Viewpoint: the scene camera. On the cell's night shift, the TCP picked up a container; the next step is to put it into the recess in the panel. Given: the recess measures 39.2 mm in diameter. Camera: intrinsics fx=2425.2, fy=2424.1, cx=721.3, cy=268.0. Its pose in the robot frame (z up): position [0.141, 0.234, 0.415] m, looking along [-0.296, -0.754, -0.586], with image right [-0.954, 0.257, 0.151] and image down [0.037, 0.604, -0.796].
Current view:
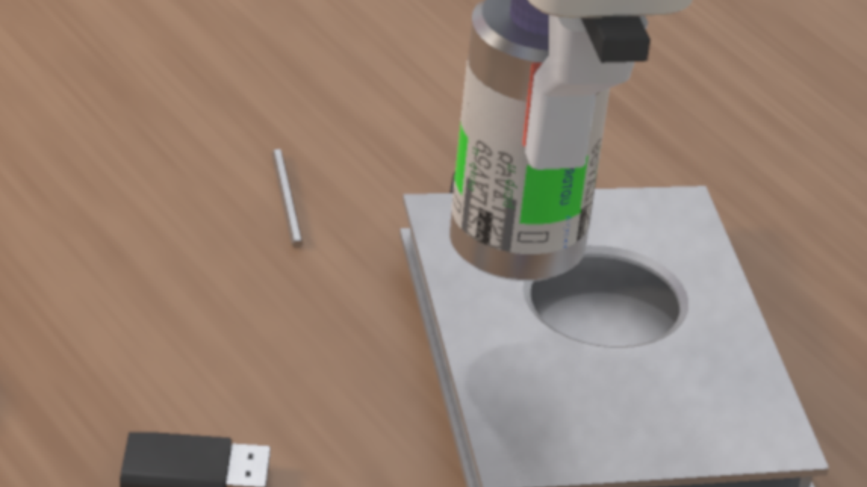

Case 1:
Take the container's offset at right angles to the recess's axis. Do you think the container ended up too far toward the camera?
Yes

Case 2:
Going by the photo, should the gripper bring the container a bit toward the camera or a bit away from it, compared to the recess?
A bit away from the camera, 27 mm.

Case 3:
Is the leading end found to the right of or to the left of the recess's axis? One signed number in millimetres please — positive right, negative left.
-24

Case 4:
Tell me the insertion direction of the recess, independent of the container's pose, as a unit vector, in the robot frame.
[0.00, 0.00, -1.00]

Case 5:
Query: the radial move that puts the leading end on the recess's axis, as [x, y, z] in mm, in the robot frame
[-30.5, -19.0, 0.0]

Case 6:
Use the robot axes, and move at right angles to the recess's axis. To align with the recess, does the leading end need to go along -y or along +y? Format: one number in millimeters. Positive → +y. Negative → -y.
-19

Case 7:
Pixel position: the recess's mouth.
(606, 295)

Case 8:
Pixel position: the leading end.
(517, 244)

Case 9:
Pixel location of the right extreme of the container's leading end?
(576, 253)

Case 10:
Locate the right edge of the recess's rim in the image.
(681, 305)

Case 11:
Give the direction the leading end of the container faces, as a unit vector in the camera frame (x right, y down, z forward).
[-0.15, 0.80, 0.59]

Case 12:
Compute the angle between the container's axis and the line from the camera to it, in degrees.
54°

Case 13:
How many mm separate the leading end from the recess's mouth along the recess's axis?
32 mm

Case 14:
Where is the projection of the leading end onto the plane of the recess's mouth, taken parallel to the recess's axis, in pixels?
(504, 347)

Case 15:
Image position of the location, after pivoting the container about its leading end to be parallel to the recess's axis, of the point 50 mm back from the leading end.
(539, 69)

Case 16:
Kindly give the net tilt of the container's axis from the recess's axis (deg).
0°
